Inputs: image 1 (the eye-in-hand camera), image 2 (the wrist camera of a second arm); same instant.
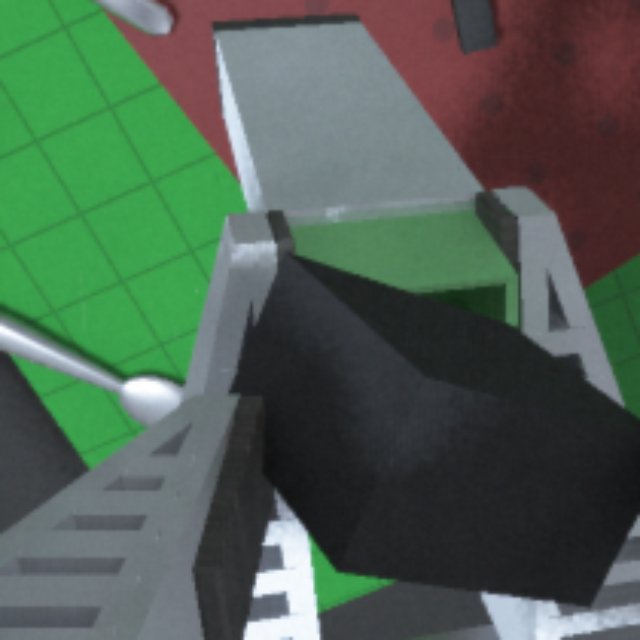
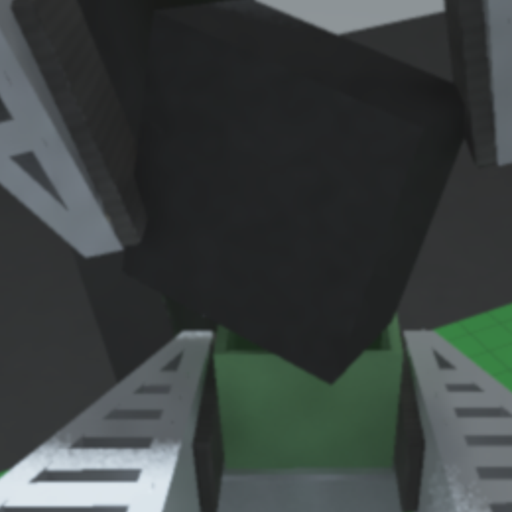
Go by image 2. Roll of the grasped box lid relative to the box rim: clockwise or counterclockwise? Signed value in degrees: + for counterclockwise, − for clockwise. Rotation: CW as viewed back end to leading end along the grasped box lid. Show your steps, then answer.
Across its leading end, its midline runs from [167, 249] to [364, 352]
Matched to the box rim, that would run from [144, 274] to [373, 323]
So it's rolled about 29° clockwise
Answer: -29

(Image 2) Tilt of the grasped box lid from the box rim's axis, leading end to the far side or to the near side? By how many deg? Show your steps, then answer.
If it were straight, the grasped box lid would be seen about 56° from end-on
It's seen about 58° from end-on
Its back end leans 58 - 56 = 2° to the far side, so its leading end points to the near side
Answer: near side, 2°

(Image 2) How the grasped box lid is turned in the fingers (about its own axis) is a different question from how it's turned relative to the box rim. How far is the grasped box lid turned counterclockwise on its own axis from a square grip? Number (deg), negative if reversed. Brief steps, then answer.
Across its leading end, its midline runs from [167, 249] to [364, 352]
Square in the fingers, that would run from [144, 273] to [373, 323]
So it's rolled about 28° clockwise
Answer: -28

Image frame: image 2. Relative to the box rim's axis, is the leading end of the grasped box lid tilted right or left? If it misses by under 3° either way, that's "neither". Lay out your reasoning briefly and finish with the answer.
Leading end at [262, 299]
30 mm back along its center line: [320, 73]
If it were straight, that would be at [249, 66]
The difference has a component of 70.3 px right
At about 9.21 px/mm, that's 70.3 / 9.21 = 7.6 mm
Its back end leans asin(7.6 / 30) = 15° that way, so its leading end points left
Answer: left

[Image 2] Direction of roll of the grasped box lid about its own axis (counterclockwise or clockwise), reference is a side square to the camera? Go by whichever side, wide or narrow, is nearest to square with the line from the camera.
clockwise

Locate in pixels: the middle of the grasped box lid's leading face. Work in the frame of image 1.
[371, 366]

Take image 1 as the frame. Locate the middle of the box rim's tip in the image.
[415, 337]

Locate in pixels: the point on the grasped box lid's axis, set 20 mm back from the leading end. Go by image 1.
[455, 446]

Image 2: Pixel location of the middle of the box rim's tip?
[308, 325]

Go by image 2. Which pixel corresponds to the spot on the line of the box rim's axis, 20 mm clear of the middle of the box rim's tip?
[307, 190]

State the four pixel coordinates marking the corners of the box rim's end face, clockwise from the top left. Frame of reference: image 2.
[221, 299], [394, 298], [403, 353], [213, 354]

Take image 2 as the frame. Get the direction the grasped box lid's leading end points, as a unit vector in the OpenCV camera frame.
[-0.25, 0.76, 0.59]

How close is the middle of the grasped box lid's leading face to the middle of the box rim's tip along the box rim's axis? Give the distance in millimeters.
4.7 mm

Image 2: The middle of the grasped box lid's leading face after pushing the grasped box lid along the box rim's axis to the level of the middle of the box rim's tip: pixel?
[263, 327]

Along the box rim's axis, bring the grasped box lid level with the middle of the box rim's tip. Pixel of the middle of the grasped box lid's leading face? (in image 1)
[364, 347]

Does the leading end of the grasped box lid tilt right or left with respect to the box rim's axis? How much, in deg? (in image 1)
left, 14°

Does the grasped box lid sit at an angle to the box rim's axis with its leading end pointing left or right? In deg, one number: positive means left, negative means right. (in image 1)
14
